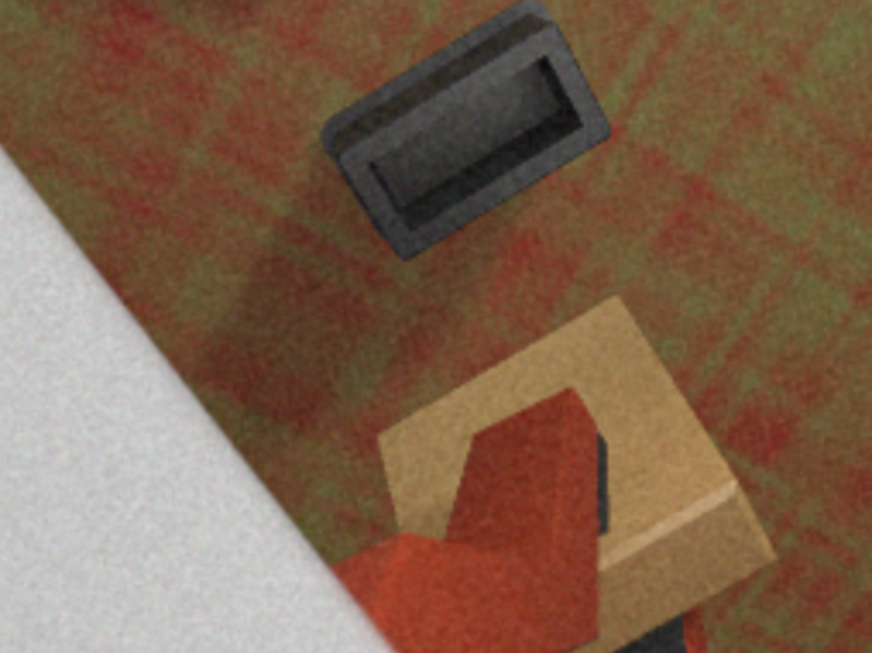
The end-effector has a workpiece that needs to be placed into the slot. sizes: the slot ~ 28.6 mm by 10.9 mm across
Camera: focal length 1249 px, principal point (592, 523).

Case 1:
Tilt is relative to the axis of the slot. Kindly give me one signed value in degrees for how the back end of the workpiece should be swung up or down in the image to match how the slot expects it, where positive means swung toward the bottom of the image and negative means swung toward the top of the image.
-10°
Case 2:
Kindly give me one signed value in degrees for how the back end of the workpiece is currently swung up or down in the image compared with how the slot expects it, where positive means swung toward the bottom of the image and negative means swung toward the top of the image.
+10°
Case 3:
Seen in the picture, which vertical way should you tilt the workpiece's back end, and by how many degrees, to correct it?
Up, 10°
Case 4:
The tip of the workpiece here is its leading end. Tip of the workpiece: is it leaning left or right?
Left.
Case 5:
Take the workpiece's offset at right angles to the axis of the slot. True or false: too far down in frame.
True
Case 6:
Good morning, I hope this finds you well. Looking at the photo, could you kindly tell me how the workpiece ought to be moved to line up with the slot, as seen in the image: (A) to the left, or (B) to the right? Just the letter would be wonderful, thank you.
B
